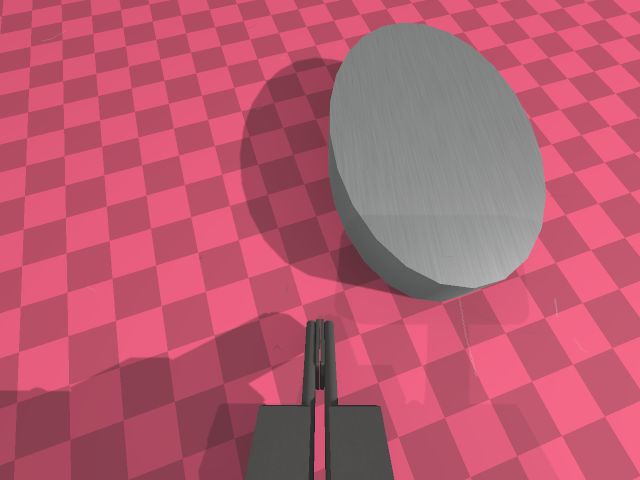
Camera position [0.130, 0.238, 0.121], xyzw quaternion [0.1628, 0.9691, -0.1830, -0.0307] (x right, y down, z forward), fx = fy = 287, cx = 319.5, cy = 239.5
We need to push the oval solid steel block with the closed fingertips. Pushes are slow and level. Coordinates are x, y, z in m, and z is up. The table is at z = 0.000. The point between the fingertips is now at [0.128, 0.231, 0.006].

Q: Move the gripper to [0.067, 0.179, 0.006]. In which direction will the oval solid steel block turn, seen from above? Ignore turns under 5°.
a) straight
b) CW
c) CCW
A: a
